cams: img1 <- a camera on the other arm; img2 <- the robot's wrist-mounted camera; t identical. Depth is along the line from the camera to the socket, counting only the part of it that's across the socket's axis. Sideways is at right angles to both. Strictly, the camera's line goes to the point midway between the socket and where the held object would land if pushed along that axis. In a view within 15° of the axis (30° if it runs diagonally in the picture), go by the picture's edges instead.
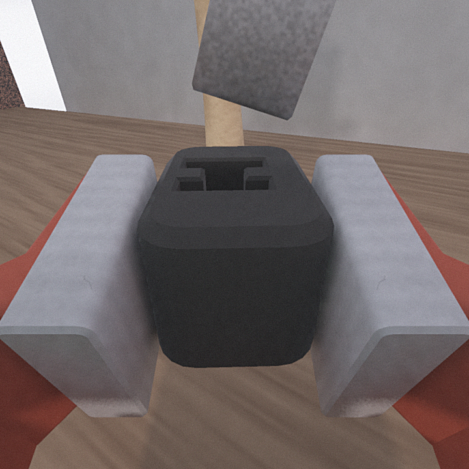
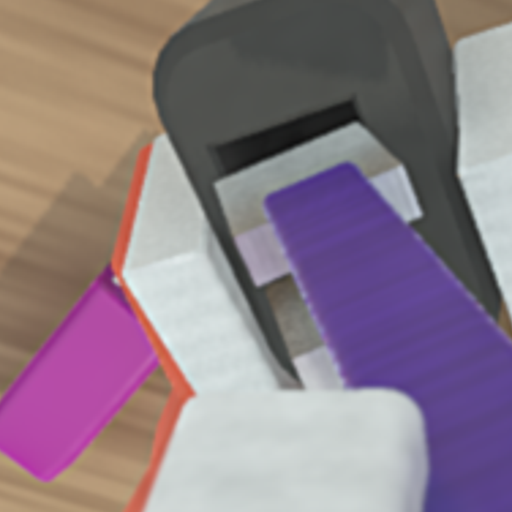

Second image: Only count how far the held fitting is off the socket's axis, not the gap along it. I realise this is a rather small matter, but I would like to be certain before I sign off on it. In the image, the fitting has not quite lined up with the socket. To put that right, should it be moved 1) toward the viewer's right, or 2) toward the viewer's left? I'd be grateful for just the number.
2

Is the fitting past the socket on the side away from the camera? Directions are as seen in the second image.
No

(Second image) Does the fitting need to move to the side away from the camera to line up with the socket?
Yes

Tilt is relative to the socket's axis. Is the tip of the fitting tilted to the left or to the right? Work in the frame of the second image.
The tip is tilted to the left.

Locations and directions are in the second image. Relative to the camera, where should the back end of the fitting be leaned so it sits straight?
Away from the camera

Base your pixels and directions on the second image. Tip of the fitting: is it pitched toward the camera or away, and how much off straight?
Away, 14°

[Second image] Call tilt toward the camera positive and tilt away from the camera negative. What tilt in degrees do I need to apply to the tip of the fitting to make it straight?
+14°
